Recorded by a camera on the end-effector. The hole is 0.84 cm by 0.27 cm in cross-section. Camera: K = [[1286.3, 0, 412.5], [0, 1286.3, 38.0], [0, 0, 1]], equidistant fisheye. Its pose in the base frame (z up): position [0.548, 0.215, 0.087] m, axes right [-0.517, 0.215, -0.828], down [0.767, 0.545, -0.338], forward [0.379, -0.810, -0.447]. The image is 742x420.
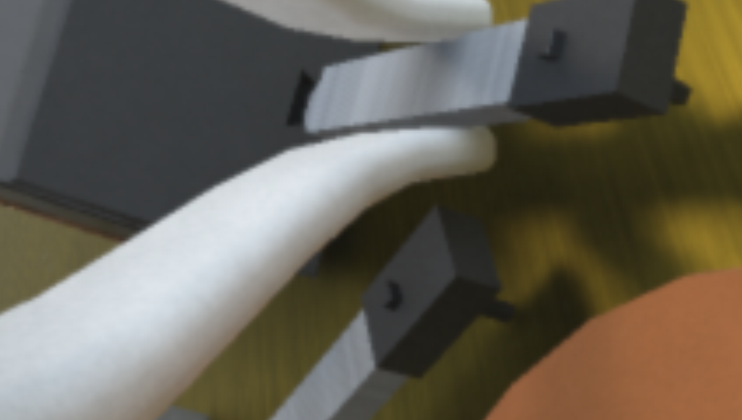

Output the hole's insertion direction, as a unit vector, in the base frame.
[0.64, -0.77, 0.00]
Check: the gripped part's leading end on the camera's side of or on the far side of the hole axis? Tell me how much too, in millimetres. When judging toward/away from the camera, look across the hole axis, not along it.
2.5 mm to the camera's side
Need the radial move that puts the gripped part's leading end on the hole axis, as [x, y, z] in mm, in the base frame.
[-1.6, -1.3, -1.8]
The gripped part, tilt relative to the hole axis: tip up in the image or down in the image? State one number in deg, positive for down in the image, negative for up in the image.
+3.0
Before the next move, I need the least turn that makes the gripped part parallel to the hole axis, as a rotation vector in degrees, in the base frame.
[0, 0, -3]
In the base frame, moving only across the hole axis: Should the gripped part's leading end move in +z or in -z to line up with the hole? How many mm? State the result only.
1.8 mm -z
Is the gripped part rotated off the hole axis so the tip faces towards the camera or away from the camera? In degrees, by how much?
1.2 deg towards
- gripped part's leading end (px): (309, 109)
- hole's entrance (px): (302, 101)
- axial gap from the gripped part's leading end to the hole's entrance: 7.4 mm
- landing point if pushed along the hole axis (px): (287, 110)
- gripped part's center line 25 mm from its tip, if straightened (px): (400, 103)
